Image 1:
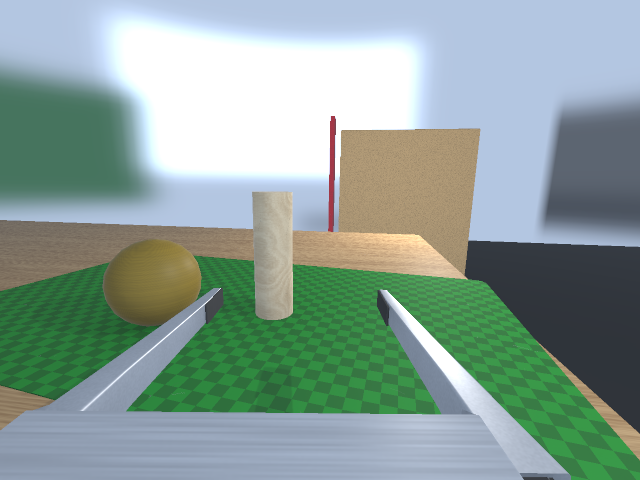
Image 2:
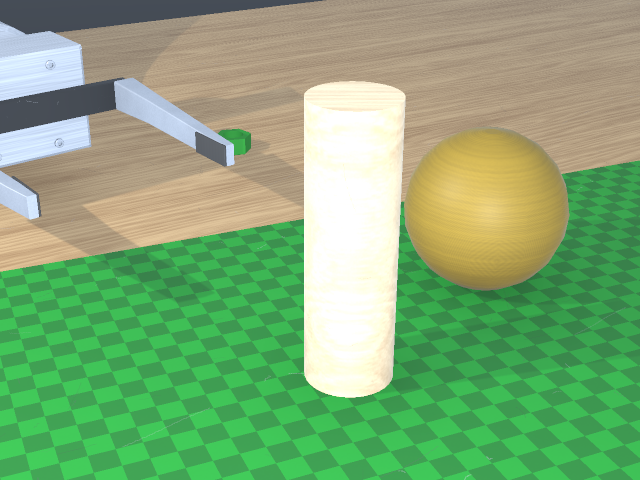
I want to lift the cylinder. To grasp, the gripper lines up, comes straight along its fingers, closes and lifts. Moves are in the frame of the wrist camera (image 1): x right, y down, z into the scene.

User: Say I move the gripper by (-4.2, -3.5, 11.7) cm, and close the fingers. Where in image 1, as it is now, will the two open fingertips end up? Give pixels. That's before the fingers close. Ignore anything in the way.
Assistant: (219, 237) and (310, 238)

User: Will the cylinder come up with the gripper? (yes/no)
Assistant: yes
